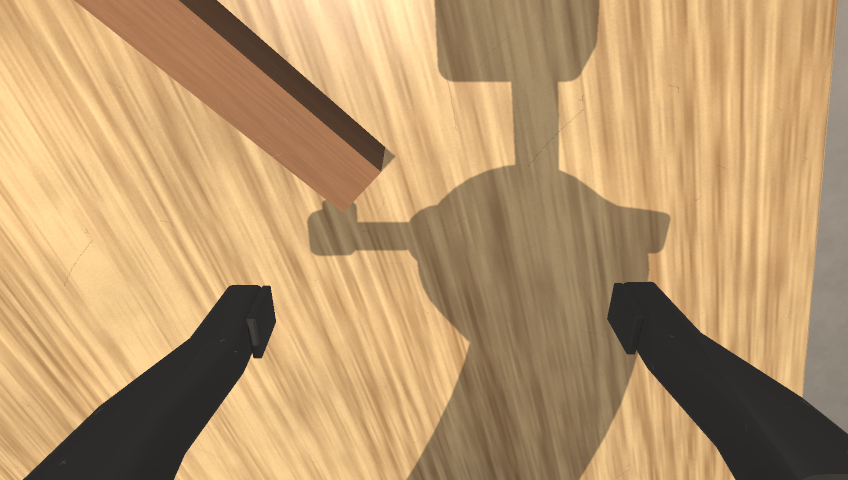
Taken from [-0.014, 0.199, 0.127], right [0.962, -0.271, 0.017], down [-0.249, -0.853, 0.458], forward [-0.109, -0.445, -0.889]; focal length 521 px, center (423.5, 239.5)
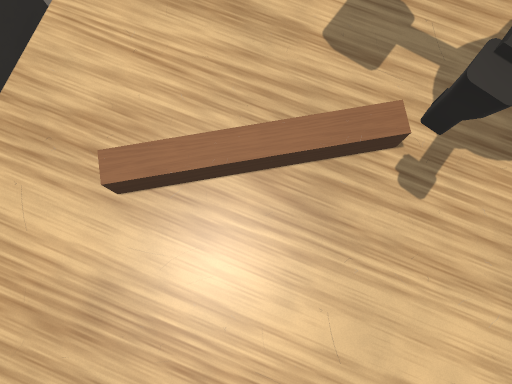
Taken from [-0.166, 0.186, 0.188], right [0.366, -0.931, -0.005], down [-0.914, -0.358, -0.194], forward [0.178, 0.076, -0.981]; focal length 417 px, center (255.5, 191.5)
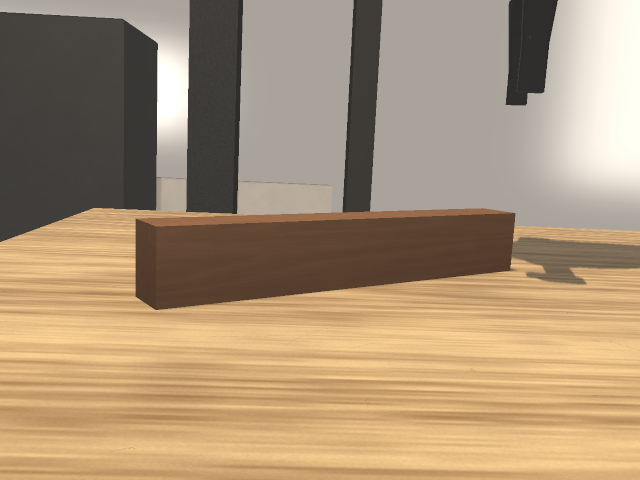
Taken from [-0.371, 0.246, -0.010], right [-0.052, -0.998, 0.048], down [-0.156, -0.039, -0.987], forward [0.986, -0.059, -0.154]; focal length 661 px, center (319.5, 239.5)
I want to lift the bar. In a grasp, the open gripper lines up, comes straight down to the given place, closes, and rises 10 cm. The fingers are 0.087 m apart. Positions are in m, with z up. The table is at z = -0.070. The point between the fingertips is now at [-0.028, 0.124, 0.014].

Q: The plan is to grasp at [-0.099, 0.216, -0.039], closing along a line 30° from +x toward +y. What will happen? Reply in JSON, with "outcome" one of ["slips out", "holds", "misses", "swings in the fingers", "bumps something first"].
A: {"outcome": "misses"}
